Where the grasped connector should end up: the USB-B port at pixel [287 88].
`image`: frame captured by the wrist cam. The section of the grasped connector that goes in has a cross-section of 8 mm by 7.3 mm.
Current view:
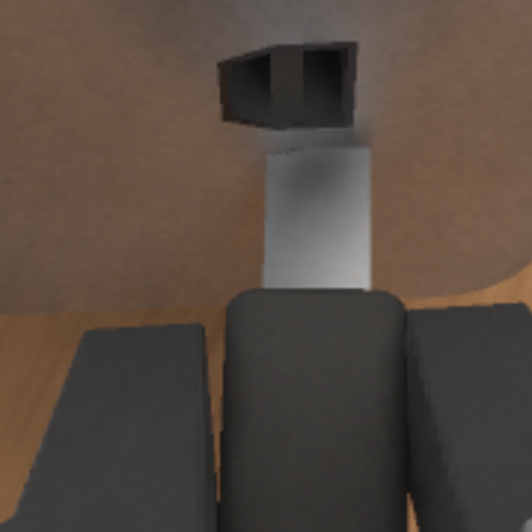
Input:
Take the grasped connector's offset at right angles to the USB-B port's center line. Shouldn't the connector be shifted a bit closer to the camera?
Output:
Yes
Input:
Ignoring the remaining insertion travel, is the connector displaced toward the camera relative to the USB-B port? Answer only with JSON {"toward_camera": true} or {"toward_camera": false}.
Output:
{"toward_camera": false}
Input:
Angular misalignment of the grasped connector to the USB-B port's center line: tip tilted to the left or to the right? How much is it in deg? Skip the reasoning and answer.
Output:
Right, 3°
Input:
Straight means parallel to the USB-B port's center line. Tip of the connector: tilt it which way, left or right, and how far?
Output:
3° to the left
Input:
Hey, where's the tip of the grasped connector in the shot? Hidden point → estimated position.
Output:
(318, 175)
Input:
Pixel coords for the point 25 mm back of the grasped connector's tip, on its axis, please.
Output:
(312, 497)
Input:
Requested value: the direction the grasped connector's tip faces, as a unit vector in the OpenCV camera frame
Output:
[0.05, -0.92, 0.40]
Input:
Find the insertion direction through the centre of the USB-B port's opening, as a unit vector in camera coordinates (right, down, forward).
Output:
[0.00, -0.92, 0.40]
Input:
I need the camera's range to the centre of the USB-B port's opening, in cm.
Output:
10.7 cm
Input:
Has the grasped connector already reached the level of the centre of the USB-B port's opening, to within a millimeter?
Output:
Yes
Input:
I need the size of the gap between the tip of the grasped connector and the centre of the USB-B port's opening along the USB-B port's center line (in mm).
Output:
0 mm
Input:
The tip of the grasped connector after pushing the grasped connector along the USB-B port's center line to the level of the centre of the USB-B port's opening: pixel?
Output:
(317, 170)
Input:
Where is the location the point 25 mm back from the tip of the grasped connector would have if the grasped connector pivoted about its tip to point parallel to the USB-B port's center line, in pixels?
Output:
(334, 497)
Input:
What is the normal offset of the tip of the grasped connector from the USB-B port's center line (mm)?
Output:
11 mm
